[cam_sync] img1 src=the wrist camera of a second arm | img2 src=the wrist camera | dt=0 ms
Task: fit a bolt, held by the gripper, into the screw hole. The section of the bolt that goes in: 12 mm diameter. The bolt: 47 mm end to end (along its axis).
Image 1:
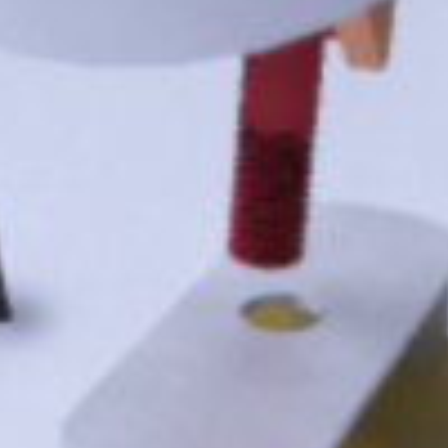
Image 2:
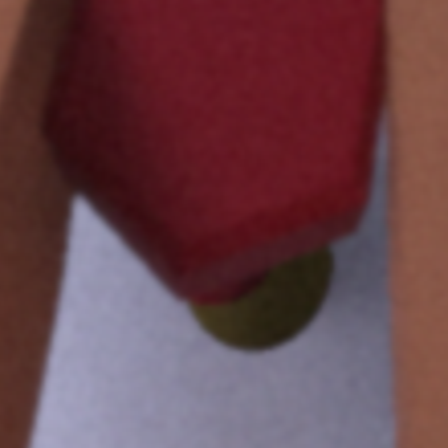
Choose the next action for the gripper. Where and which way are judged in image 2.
Swing the bolt's rear end 3 deg to the left, pivoting on its tip. Move the bolt 3.1 mm to the right and 1.3 mm toward the bottom of the picture. Then slide it straight in.
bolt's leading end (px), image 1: (265, 254)
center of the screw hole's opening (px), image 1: (282, 312)
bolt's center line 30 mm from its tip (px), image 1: (282, 65)
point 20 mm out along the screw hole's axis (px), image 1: (286, 190)
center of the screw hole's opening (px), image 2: (256, 259)
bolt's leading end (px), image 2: (214, 221)
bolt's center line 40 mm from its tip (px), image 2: (222, 87)
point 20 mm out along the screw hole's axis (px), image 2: (248, 211)
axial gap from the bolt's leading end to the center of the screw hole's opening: 8.8 mm
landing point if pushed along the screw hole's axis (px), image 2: (219, 241)
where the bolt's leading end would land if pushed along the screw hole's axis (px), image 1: (263, 306)
